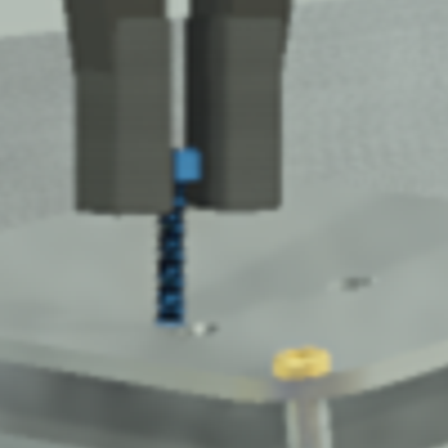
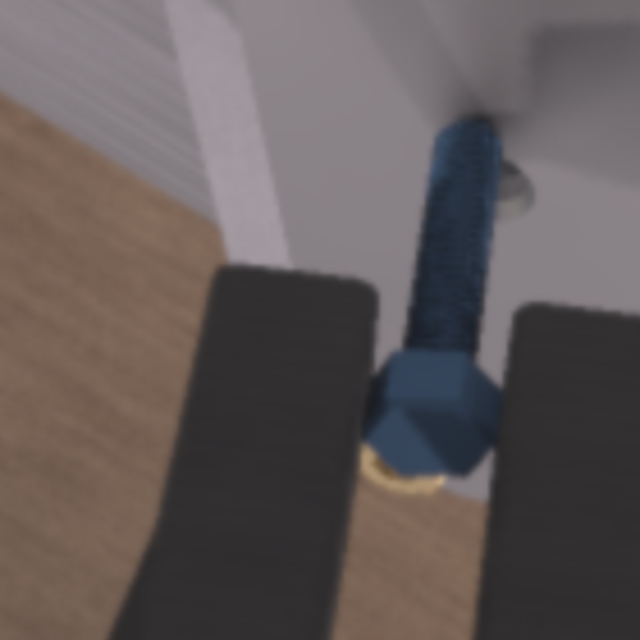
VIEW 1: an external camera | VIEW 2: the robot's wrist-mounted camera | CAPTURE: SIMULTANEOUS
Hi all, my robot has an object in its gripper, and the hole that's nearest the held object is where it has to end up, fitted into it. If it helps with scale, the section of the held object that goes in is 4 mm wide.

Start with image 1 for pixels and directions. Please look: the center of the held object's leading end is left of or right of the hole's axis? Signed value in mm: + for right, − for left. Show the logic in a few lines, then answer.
Leading end at (170, 324), hole at (194, 330)
Gap along the axis ≈ 0.5 mm
Pushed straight in, it lands at (171, 328)
Its miss has a component of 23.3 px left
Scale that way ≈ 8.43 px/mm
Offset = 23.3 / 8.43 = 2.8 mm
=> -2.8
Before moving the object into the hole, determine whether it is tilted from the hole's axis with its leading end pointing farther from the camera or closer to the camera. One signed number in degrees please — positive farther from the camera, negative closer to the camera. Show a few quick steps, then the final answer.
If it were straight, the object would be seen about 77° from end-on
It's seen about 85° from end-on
Its tail end leans 85 - 77 = 8° farther from the camera, so its leading end points closer to the camera
=> -8
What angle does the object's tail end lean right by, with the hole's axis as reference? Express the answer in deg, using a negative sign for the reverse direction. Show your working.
Leading end at (170, 324)
10 mm back along its center line: (171, 240)
If it were straight, that would be at (161, 242)
The difference has a component of 9.5 px right
At about 8.44 px/mm, that's 9.5 / 8.44 = 1.1 mm
Its tail end leans asin(1.1 / 10) = 6° that way, so its leading end points left
=> 6
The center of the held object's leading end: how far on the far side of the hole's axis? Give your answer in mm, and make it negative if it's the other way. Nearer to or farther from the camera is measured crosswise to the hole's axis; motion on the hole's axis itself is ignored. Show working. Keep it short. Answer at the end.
Image 1: leading end at (170, 324), hole at (194, 330)
Image 2: leading end at (468, 145), hole at (483, 186)
Let g be the gap along the axis, d the offset away from image 1's camera, and s the offset to the right in image 1
s ≈ -2.8 mm
In image 1 it looks 1.1 mm out along the axis: 0.97 g + 0.23 d = 1.1
In image 2 it looks -1.8 mm out along the axis: 0.78 g - 0.58 d + 0.24 s = -1.8
Solving: g = 0.5 mm, d = 2.6 mm
=> 2.6
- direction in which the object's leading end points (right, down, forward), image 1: [0.00, 1.00, 0.08]
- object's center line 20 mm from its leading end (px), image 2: (428, 432)
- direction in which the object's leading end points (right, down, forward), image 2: [0.07, -0.73, 0.68]
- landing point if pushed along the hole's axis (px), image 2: (471, 138)
